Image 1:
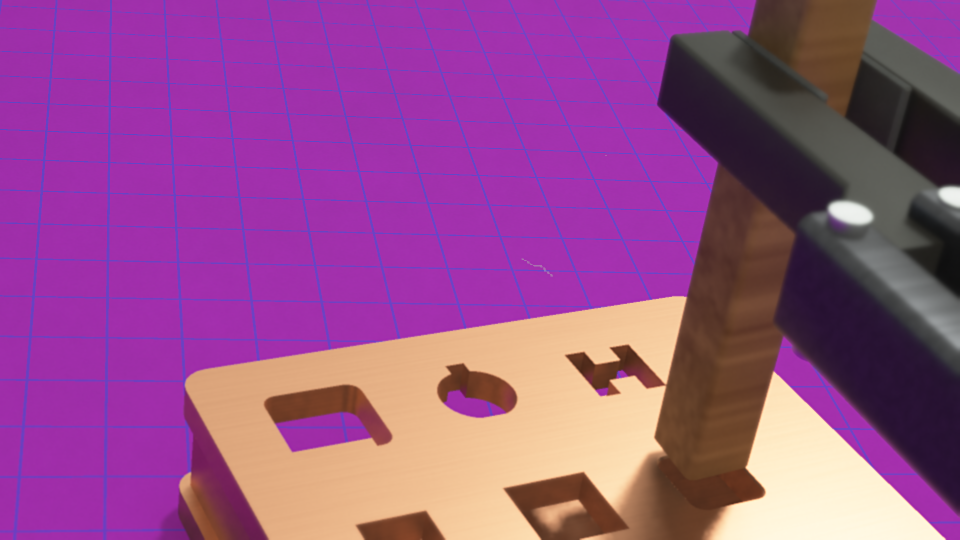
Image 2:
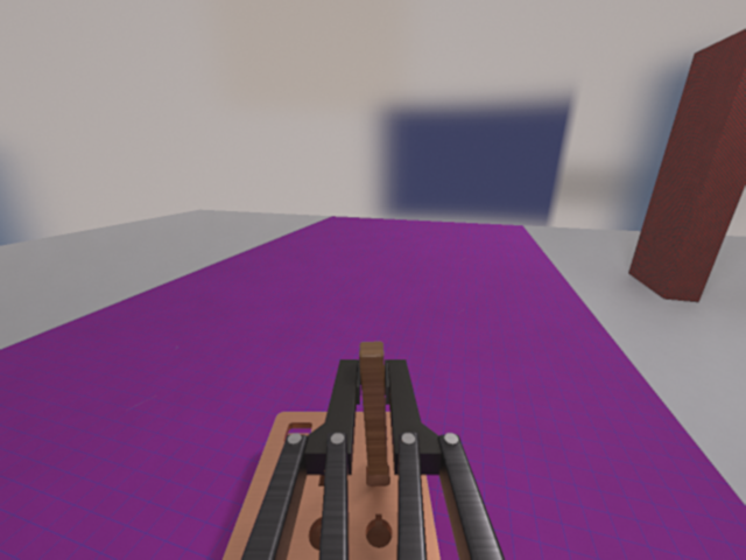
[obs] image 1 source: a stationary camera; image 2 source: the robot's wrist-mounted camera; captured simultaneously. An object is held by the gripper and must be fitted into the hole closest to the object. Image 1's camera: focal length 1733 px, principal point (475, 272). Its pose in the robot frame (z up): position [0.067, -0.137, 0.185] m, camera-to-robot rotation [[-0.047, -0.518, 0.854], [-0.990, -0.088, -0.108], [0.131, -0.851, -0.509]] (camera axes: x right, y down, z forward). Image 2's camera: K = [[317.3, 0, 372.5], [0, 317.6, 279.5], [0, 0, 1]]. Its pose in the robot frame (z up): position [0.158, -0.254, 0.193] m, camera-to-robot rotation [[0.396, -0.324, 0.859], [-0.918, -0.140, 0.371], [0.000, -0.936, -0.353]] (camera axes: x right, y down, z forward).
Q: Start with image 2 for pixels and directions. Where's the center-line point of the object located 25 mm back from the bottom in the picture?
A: (376, 435)
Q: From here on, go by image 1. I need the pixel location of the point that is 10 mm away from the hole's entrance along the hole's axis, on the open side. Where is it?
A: (724, 425)
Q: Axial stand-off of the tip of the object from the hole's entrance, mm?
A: 2 mm
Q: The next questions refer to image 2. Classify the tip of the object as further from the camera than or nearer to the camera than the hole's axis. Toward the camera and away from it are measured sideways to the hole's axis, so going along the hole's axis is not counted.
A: further
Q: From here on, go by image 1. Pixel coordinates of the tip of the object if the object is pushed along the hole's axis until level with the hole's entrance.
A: (697, 462)
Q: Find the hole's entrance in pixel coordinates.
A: (711, 477)
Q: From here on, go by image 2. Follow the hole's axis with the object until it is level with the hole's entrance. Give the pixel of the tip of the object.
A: (377, 468)
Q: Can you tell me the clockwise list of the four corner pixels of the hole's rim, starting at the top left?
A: (366, 464), (389, 464), (390, 485), (366, 485)
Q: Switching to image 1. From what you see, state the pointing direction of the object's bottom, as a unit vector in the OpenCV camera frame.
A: [-0.12, 0.81, 0.57]
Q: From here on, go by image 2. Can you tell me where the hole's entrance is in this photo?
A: (378, 474)
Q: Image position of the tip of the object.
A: (377, 466)
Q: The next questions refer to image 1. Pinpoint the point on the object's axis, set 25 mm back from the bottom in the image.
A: (732, 327)
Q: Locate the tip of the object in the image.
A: (699, 453)
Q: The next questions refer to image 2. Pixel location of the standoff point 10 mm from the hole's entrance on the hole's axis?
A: (378, 461)
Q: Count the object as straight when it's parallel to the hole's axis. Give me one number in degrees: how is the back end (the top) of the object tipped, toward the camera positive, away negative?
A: +3.6°
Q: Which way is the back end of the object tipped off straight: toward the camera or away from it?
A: The back end is tipped toward the camera.
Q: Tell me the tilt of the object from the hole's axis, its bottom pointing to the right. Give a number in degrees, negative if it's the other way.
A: +2.4
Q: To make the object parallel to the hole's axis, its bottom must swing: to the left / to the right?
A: left
